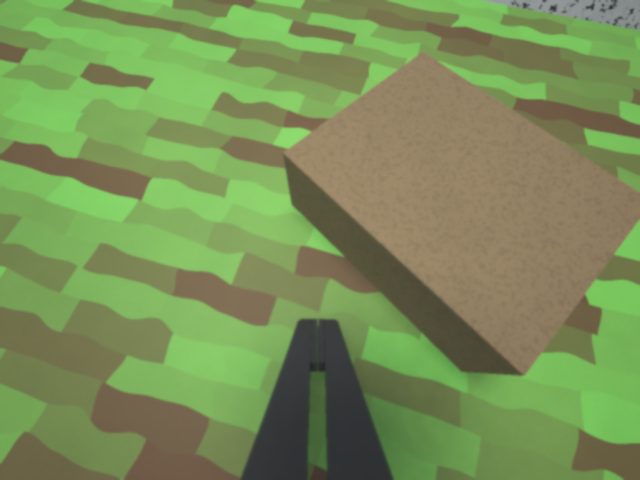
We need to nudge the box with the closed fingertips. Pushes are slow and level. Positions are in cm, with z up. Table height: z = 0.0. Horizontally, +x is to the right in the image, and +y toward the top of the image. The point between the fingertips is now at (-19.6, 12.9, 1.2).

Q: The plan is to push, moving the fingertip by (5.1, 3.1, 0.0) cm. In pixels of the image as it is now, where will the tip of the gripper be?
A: (444, 243)

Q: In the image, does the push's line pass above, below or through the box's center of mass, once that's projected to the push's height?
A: Below it

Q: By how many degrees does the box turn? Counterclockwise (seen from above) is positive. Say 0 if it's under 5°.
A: 21
